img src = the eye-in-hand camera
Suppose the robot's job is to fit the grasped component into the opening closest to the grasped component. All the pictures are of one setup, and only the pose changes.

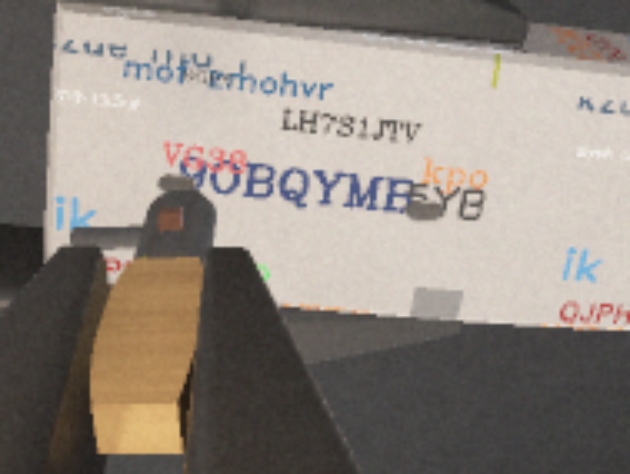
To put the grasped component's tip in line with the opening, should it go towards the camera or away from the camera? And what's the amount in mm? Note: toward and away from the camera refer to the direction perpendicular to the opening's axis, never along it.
away, 3 mm

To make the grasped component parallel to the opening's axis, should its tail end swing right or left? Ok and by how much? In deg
right, 1°

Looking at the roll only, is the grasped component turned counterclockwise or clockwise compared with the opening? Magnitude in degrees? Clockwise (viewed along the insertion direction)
counterclockwise, 10°

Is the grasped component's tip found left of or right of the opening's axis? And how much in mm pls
right, 1 mm

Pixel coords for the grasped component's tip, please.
[185, 199]

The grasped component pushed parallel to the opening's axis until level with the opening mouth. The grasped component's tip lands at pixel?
[192, 161]

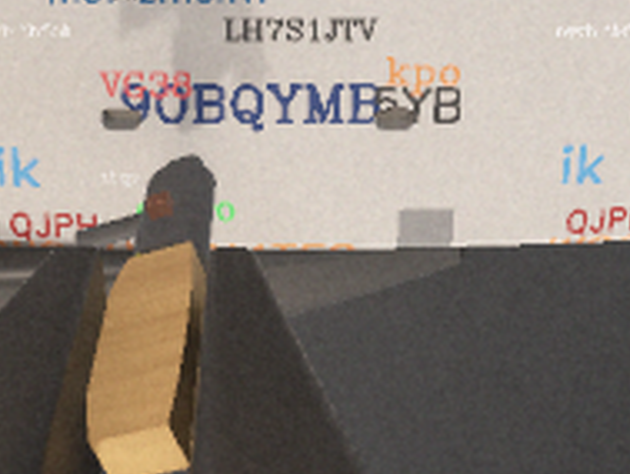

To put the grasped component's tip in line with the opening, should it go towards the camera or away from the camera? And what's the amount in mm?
towards, 2 mm

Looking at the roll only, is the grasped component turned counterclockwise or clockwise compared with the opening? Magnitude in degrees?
counterclockwise, 19°

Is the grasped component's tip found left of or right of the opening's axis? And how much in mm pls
right, 8 mm

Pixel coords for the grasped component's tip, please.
[184, 166]

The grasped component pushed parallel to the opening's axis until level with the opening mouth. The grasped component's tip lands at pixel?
[186, 157]

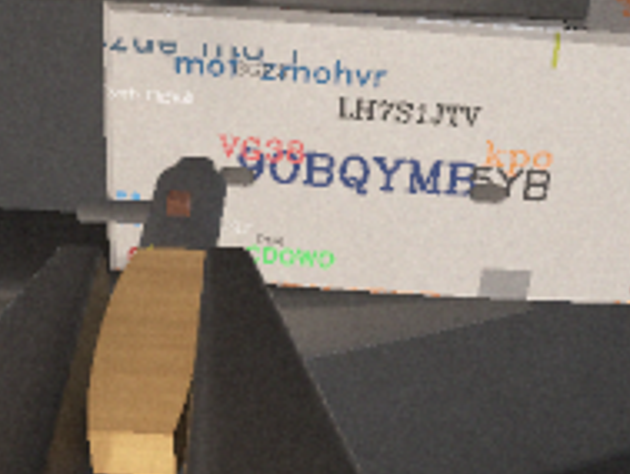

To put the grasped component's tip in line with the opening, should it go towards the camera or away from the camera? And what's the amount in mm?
away, 6 mm

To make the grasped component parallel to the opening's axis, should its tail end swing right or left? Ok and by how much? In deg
left, 2°

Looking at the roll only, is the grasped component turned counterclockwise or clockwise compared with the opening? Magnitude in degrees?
counterclockwise, 2°

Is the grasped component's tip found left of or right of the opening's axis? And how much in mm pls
left, 5 mm

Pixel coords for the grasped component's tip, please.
[196, 165]

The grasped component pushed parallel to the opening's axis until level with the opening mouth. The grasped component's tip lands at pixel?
[208, 124]

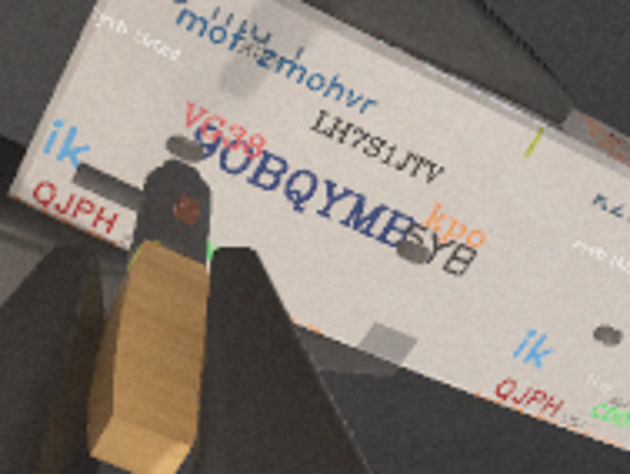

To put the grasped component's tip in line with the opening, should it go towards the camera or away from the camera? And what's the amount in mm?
0 mm

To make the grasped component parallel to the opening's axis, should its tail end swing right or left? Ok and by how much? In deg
0°

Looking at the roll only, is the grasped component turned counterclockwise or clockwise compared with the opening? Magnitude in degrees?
0°

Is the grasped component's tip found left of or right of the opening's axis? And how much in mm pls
0 mm

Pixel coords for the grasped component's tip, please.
[181, 171]

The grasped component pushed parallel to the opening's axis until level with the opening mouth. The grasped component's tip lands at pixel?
[184, 149]

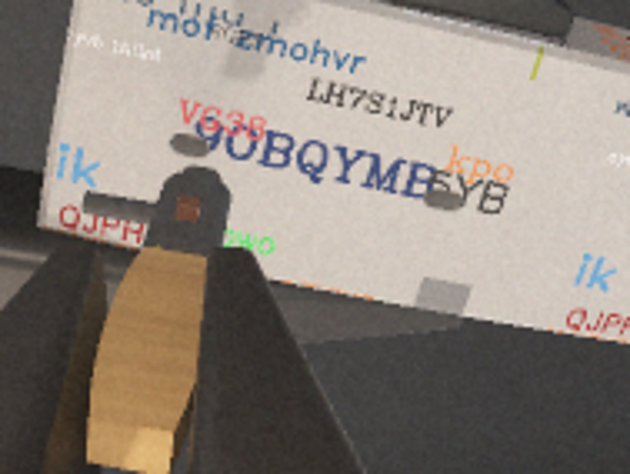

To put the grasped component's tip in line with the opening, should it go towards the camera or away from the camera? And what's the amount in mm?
0 mm

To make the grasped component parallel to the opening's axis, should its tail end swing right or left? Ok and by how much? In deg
right, 2°

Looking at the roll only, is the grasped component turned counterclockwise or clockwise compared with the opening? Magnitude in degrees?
counterclockwise, 5°

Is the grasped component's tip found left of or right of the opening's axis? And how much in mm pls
right, 2 mm

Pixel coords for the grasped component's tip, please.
[201, 175]

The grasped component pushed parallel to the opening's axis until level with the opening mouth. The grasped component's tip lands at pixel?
[206, 151]

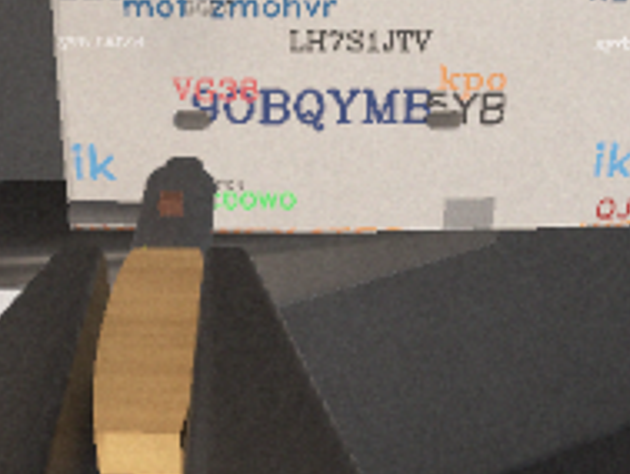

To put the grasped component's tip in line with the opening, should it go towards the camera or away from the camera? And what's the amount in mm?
0 mm

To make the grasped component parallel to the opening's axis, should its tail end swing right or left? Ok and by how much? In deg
0°

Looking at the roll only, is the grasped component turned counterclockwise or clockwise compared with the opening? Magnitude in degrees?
0°

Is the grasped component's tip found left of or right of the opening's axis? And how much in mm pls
0 mm

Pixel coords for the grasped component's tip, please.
[184, 166]

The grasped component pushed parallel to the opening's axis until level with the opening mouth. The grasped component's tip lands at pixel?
[191, 120]

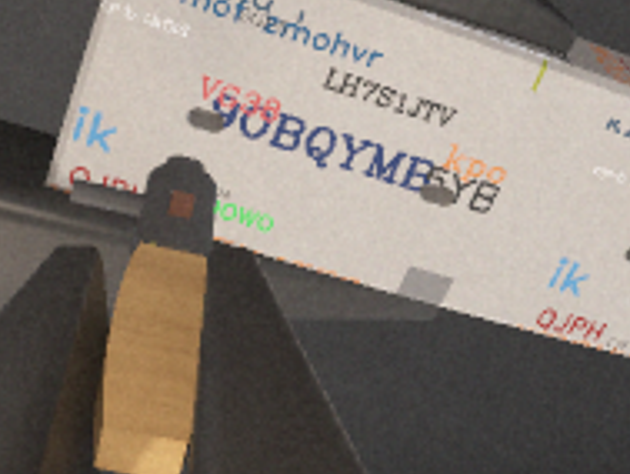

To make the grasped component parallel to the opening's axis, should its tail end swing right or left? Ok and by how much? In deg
0°

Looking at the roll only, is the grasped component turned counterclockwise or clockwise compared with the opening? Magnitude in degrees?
counterclockwise, 6°

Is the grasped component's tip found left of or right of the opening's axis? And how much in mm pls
left, 1 mm

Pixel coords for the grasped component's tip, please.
[185, 166]

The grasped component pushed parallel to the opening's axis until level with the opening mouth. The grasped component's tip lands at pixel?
[192, 119]

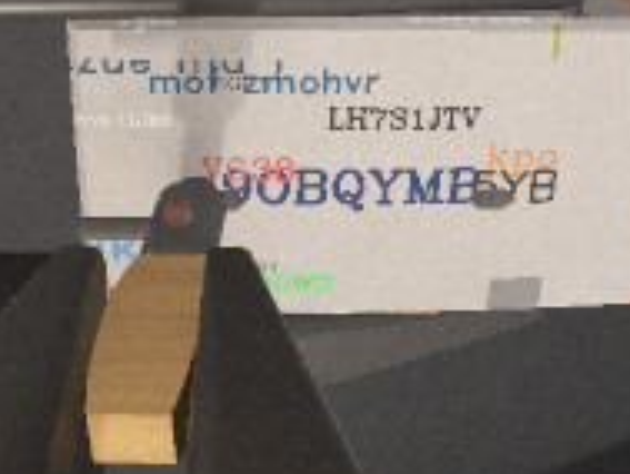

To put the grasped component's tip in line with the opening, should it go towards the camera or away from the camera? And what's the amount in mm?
away, 2 mm

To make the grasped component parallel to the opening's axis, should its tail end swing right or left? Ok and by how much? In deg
right, 3°

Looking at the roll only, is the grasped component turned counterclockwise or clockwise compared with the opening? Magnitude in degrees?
counterclockwise, 3°

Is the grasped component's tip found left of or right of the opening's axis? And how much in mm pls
left, 3 mm

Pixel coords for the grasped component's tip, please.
[196, 186]

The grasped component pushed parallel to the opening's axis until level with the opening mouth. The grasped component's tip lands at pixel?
[197, 183]
